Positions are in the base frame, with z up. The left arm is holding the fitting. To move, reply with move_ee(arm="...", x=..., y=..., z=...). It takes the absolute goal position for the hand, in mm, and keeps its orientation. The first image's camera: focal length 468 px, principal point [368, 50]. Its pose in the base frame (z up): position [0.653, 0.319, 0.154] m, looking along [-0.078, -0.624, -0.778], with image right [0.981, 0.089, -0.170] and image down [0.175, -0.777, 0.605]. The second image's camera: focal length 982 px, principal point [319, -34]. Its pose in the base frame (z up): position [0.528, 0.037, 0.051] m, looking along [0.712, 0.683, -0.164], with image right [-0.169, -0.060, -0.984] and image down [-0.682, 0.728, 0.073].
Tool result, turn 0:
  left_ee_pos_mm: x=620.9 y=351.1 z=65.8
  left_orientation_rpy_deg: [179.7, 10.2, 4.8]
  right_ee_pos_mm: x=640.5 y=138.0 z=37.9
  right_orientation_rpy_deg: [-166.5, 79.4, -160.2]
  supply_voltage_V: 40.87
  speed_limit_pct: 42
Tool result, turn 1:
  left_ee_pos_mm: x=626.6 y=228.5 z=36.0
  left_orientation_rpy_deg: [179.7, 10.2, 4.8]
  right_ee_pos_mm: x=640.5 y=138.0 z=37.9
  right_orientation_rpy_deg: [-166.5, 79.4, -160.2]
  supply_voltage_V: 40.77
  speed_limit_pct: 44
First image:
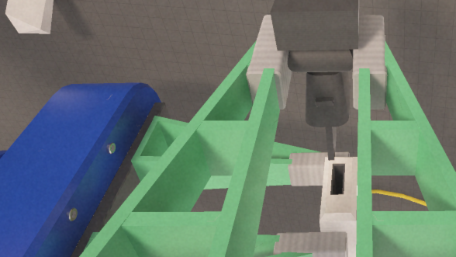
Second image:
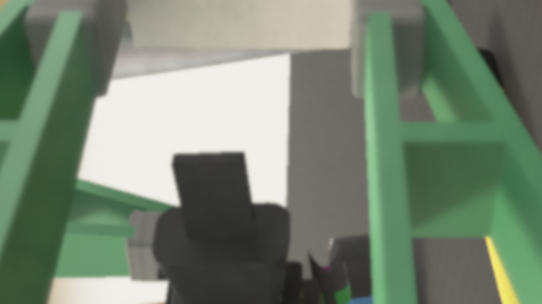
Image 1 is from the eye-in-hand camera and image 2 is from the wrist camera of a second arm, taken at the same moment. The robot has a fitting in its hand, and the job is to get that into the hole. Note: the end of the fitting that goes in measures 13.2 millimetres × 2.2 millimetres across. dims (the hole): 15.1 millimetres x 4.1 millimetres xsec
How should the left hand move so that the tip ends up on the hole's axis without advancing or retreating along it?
move_ee(arm="left", x=625.0, y=227.9, z=25.5)
